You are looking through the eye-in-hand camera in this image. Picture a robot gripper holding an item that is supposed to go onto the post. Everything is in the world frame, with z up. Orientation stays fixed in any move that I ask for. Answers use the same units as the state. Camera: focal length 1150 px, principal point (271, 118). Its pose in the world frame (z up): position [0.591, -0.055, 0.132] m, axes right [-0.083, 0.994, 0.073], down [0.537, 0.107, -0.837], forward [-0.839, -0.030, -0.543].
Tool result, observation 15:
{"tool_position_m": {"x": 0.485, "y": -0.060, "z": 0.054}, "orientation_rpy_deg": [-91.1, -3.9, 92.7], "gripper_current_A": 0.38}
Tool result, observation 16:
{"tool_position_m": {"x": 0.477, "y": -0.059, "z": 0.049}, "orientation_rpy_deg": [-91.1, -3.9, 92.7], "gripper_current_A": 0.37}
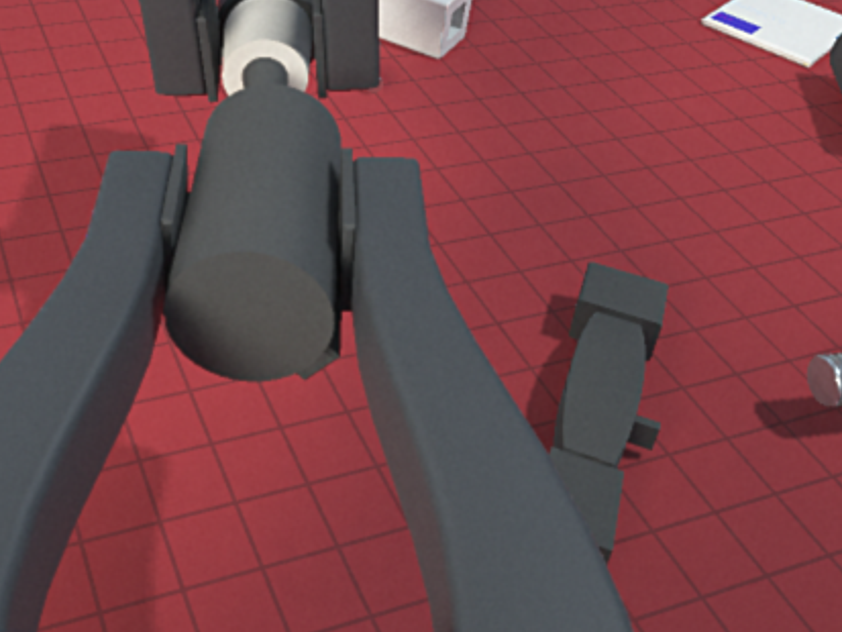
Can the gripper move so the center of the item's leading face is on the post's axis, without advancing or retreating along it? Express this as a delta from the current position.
{"x": 0.000, "y": -0.002, "z": 0.000}
